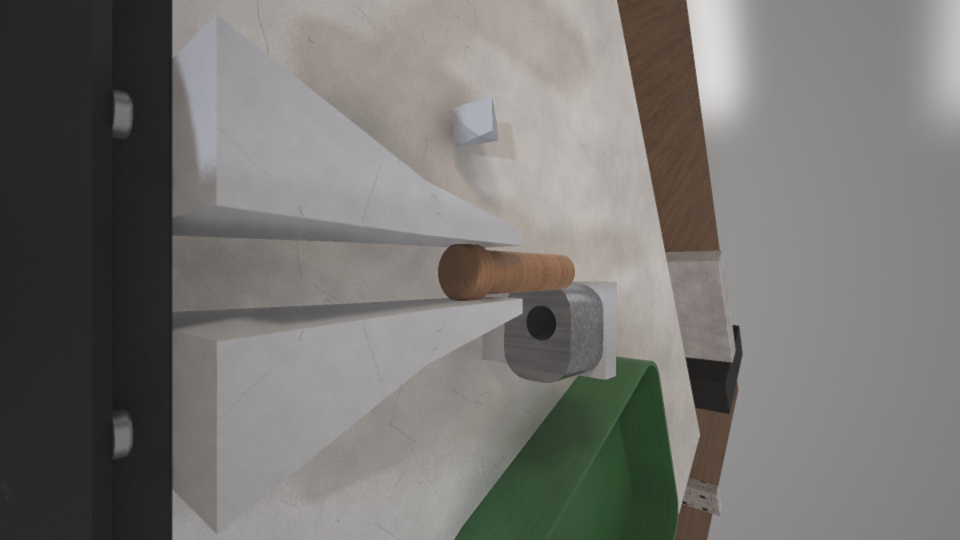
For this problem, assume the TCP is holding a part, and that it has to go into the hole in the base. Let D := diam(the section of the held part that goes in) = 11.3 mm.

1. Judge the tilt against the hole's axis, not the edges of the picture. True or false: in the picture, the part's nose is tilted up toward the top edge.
True
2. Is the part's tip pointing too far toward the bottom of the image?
No
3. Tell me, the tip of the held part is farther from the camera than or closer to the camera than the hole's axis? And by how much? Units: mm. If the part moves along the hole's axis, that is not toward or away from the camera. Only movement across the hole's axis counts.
closer, 7.4 mm
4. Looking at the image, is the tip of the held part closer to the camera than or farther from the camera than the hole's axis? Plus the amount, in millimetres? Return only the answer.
closer, 7.4 mm
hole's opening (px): (540, 322)
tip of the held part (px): (558, 271)
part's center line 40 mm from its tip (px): (479, 272)
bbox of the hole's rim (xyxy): [526, 305, 556, 340]
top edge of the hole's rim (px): (540, 305)
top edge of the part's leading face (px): (558, 254)
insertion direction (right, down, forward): [0.64, 0.04, 0.77]
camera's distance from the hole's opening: 14.4 cm
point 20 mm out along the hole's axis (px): (504, 326)
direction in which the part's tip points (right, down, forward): [0.64, 0.00, 0.77]
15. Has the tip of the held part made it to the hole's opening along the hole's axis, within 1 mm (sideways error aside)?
yes
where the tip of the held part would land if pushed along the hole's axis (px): (559, 272)
